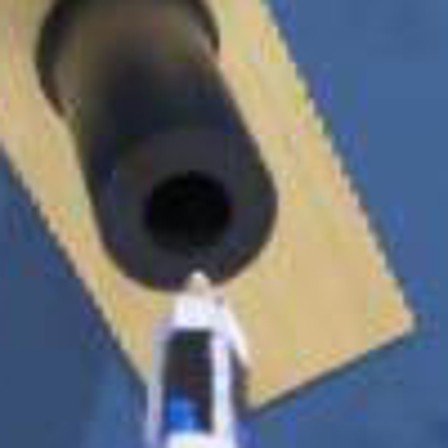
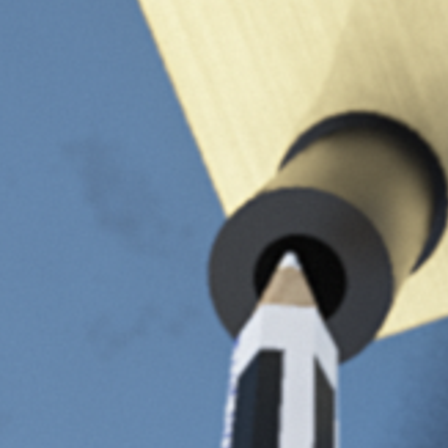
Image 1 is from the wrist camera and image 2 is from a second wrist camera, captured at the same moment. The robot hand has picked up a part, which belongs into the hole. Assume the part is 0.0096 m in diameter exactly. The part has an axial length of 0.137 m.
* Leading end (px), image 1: (198, 276)
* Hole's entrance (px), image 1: (188, 213)
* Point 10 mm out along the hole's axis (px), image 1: (204, 255)
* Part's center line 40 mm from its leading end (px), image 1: (198, 414)
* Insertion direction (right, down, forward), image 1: [-0.18, -0.58, 0.79]
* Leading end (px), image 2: (290, 258)
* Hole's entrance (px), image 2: (299, 280)
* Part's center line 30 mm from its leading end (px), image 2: (282, 401)
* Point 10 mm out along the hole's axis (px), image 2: (282, 303)
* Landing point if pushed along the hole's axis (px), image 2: (302, 243)
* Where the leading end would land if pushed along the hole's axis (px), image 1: (187, 246)
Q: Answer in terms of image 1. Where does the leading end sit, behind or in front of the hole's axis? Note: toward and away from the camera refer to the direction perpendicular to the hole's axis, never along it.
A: Behind
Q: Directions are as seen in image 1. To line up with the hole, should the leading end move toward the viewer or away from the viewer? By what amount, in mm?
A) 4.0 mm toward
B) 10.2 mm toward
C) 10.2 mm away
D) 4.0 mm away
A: A
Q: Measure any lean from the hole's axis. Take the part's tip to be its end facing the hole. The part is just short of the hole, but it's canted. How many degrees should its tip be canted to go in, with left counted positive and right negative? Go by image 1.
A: +6°
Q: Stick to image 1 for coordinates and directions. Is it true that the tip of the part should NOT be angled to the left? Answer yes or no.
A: no
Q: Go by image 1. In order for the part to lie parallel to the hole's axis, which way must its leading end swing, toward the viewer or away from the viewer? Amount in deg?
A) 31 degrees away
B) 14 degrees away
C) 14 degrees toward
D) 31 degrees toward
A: C
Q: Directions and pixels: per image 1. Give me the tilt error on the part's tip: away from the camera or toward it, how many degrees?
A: Away from the camera, 14°
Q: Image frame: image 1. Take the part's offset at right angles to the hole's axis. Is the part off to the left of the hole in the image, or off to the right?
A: It's off to the left.
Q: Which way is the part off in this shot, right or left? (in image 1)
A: It's off to the left.
